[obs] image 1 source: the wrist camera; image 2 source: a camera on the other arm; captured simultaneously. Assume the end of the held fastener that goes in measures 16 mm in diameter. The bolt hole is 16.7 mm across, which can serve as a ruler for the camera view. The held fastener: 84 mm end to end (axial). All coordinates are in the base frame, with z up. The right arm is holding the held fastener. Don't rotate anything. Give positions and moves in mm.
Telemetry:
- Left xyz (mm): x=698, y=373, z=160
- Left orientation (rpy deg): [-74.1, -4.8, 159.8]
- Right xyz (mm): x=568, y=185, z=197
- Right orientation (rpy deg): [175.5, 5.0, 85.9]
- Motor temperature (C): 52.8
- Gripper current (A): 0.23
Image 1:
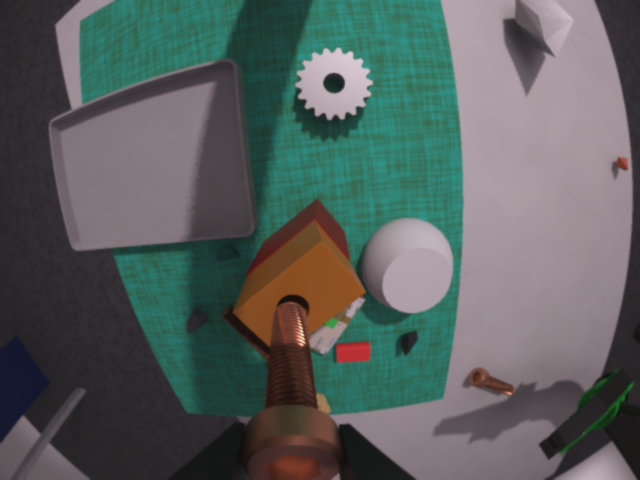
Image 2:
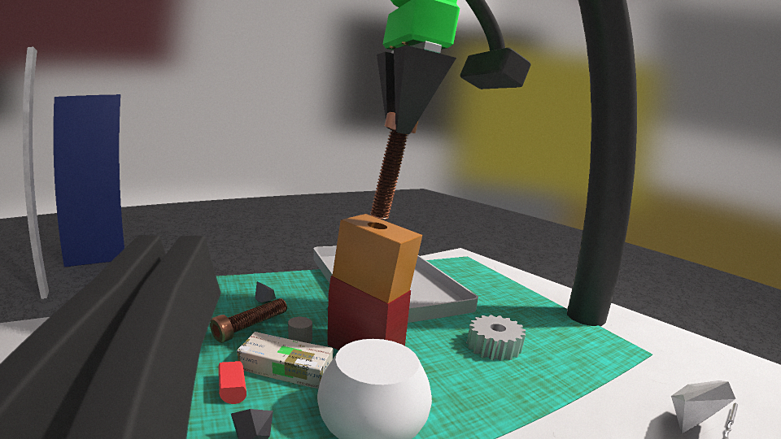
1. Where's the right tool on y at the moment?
185 mm
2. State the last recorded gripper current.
0.23 A
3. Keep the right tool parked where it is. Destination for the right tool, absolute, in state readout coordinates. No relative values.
x=568, y=185, z=197
